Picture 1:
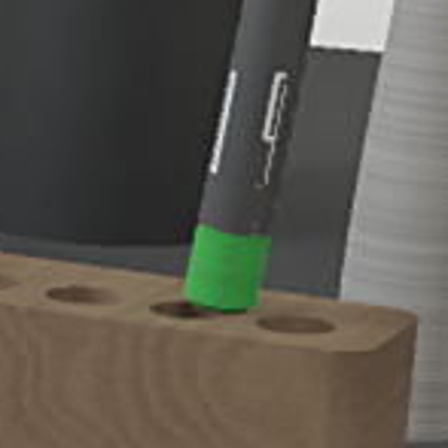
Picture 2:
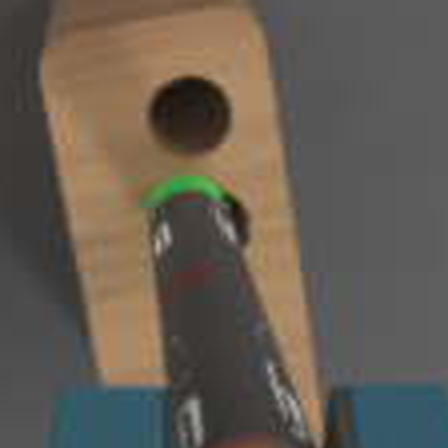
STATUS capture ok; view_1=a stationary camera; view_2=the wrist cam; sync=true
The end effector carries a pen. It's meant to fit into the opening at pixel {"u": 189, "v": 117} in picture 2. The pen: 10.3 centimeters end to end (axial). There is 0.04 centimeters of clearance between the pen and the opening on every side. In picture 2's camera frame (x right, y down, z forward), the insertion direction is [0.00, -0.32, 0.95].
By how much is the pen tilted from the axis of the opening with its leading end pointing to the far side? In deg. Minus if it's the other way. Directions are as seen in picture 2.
6
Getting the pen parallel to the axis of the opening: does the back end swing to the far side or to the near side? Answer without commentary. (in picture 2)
far side
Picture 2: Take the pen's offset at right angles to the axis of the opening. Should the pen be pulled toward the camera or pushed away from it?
pulled
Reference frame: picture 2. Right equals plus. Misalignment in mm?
-2 mm
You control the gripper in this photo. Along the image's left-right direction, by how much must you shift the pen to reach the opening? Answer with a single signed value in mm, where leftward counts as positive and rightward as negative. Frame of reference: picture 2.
-2 mm
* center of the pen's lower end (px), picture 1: (218, 305)
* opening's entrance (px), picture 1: (295, 325)
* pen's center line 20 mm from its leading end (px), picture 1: (250, 150)
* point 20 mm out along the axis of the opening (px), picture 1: (312, 165)
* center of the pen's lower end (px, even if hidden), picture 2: (186, 211)
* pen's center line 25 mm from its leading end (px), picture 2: (197, 259)
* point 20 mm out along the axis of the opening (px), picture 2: (200, 164)
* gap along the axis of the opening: 1 mm
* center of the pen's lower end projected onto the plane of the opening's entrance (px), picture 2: (185, 209)
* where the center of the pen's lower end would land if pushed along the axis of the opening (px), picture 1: (218, 309)
